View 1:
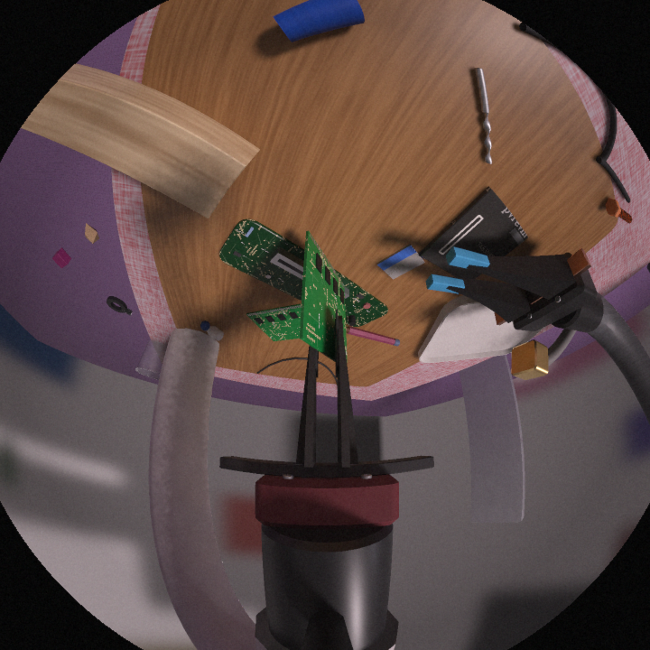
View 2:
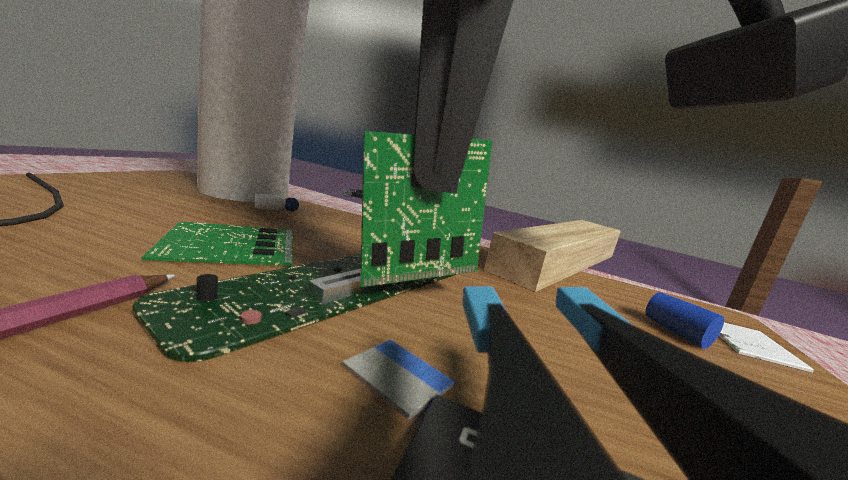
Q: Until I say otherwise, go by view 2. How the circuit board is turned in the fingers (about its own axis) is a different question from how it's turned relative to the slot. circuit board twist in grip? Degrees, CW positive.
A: -23.0°
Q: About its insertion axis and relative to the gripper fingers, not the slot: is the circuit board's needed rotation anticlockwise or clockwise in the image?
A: clockwise
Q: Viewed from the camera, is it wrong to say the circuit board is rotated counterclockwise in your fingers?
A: No
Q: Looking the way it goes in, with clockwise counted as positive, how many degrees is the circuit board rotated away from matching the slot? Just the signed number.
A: +24.3
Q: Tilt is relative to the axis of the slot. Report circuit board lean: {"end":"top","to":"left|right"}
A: {"end":"top","to":"left"}
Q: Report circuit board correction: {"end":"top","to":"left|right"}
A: {"end":"top","to":"right"}
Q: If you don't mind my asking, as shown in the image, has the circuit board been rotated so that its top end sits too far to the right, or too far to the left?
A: Its top end sits 6.1° too far to the left.
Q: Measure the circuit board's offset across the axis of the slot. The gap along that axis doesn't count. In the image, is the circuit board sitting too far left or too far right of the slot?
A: Right
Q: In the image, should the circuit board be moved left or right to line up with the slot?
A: Left
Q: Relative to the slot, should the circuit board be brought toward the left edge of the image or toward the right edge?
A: It should be brought toward the left edge.
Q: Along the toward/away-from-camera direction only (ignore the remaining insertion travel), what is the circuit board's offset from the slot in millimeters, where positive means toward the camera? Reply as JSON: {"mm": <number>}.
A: {"mm": 9.9}
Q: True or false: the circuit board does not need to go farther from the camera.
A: False
